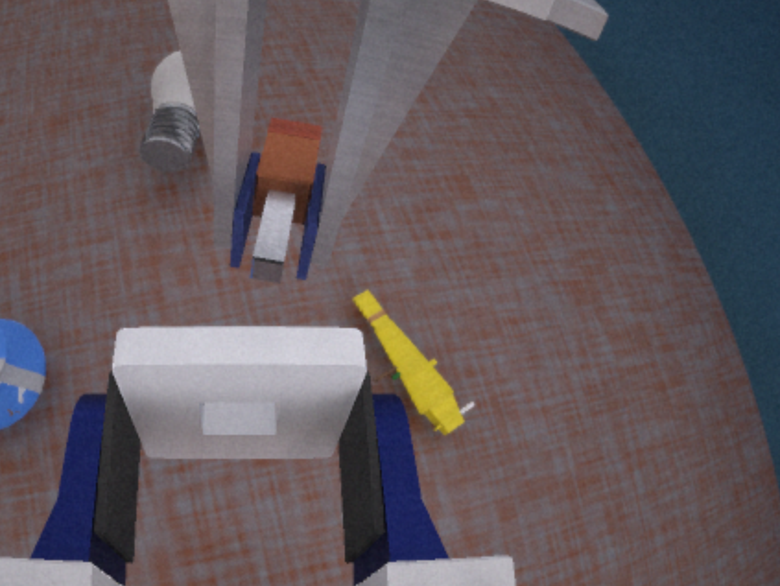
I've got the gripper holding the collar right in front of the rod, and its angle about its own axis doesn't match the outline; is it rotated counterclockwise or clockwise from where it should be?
It's rotated 3° counterclockwise from where it should be.
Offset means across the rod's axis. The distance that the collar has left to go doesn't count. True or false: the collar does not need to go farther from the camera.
False
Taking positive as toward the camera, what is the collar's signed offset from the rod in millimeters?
+4.5 mm
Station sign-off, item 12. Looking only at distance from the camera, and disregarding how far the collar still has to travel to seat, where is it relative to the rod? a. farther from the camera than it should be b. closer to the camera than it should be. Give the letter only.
b
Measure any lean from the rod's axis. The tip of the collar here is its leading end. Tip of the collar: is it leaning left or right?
Left.
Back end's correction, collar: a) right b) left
b
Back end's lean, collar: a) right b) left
a
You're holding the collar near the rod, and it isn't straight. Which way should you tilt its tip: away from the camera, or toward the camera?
away
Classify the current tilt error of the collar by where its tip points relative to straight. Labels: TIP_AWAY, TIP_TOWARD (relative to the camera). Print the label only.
TIP_TOWARD
